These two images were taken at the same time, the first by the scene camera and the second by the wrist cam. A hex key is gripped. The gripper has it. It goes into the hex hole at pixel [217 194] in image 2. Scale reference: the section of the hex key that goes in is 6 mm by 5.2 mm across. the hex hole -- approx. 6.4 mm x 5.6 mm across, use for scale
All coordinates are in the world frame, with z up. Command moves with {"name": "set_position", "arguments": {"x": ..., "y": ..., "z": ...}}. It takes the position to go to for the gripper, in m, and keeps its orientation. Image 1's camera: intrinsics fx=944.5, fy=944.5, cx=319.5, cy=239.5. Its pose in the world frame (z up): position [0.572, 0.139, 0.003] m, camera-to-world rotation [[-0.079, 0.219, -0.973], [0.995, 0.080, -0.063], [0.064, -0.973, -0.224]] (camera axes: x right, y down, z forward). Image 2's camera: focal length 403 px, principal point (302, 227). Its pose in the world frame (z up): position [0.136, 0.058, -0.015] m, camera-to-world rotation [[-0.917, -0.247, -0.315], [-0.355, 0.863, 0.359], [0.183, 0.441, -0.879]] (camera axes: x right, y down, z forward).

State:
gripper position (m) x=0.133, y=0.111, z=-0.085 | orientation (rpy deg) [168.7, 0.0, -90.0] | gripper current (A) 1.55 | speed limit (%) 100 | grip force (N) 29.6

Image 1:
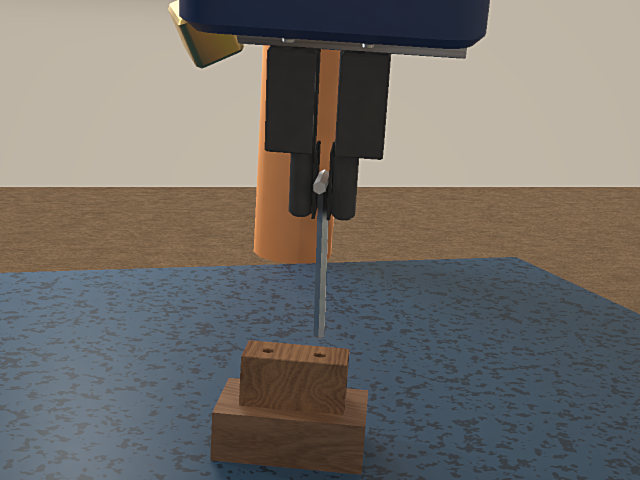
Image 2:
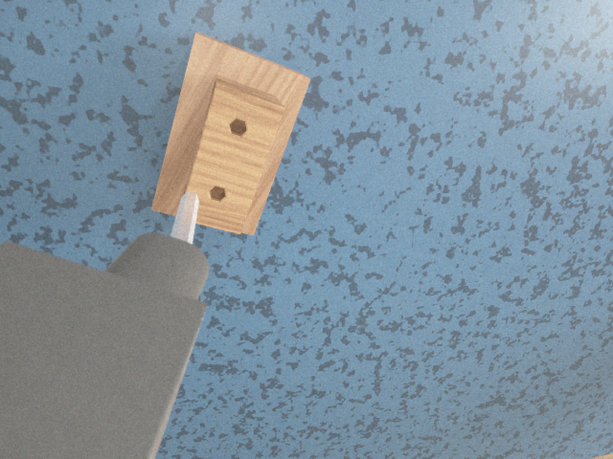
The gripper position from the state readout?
x=0.133, y=0.111, z=-0.085
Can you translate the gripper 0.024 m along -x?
{"name": "set_position", "arguments": {"x": 0.109, "y": 0.111, "z": -0.085}}
